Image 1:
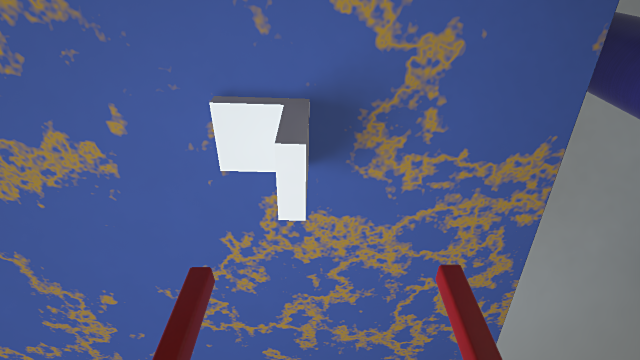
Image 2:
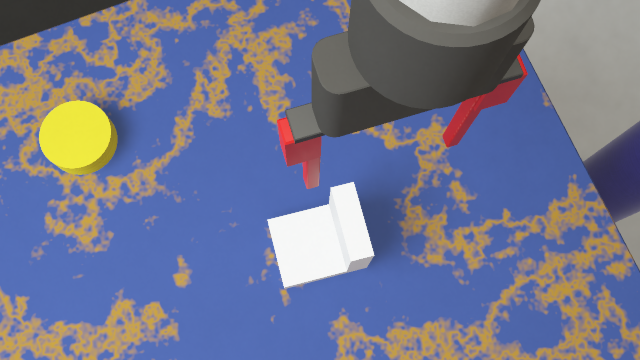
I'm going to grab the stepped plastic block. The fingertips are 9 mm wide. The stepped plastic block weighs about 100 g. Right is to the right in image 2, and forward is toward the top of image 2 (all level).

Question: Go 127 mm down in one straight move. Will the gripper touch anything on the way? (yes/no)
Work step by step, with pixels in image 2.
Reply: Path of the gripper's tip: (381, 160) to (365, 203)
Height above the table: 154 mm to 27 mm
Nothing is in the way.
Answer: no
